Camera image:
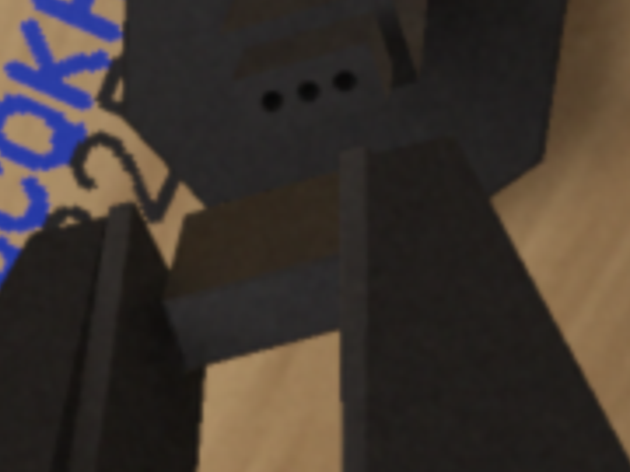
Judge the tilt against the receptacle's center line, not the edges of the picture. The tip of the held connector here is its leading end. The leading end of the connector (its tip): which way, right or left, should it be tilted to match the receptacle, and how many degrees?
Right, 3°

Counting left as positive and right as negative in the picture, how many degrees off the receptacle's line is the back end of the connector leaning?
-3°

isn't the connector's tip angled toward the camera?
no

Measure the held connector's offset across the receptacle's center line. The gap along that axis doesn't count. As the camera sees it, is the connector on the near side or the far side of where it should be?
the near side

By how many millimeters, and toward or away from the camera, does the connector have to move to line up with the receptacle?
0.8 mm away from the camera.

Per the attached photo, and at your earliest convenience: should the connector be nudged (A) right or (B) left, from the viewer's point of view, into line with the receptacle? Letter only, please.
A

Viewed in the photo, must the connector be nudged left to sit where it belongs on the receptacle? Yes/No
No

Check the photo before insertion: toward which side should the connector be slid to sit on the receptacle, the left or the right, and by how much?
The right, 0.9 mm
